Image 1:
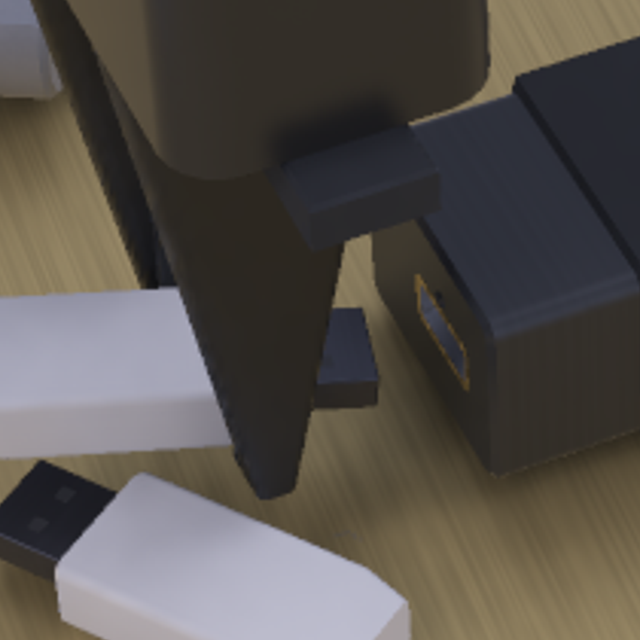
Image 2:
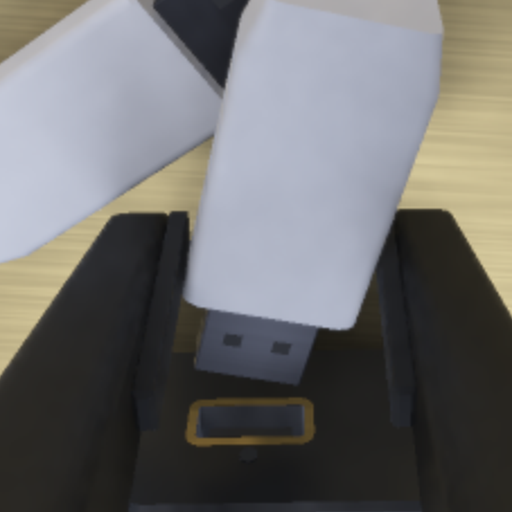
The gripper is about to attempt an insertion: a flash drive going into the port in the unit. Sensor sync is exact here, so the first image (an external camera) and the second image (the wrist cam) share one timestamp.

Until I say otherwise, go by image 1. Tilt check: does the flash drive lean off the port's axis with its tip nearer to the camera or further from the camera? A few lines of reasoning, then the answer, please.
If it were straight, the flash drive would be seen about 76° from end-on
It's seen about 81° from end-on
Its back end leans 81 - 76 = 5° further from the camera, so its tip points nearer to the camera
So: nearer
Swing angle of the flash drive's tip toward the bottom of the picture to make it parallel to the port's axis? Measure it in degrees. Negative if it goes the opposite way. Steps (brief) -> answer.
Tip at (370, 356)
30 mm back along its center line: (104, 372)
If it were straight, that would be at (120, 439)
The difference has a component of 69.5 px toward the top of the picture
At about 9.03 px/mm, that's 69.5 / 9.03 = 7.7 mm
Its back end leans asin(7.7 / 30) = 15° that way, so its tip points toward the bottom of the picture
So: -15
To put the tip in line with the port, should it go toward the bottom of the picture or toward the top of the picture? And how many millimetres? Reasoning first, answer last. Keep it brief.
Tip at (370, 356), port at (442, 332)
Gap along the axis ≈ 8.9 mm
Pushed straight in, it lands at (442, 332)
Its miss has a component of 0.0 px toward the top of the picture
Scale that way ≈ 8.86 px/mm
Offset = 0.0 / 8.86 = 0.0 mm
So: 0.0 mm
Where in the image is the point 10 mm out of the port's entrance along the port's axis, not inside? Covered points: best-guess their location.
(361, 359)
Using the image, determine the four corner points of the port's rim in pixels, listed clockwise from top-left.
(420, 281), (464, 352), (465, 383), (421, 312)
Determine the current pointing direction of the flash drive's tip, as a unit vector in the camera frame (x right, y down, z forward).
[0.98, -0.06, 0.21]
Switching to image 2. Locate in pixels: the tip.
(247, 362)
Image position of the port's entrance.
(250, 421)
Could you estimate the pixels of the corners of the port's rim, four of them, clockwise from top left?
(199, 406), (304, 404), (304, 436), (195, 438)
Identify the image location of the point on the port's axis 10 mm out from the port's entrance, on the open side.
(247, 355)
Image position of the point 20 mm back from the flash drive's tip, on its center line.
(286, 233)
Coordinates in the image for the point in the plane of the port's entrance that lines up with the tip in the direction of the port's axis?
(251, 421)
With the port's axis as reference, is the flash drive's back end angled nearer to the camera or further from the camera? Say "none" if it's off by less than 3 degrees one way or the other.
nearer
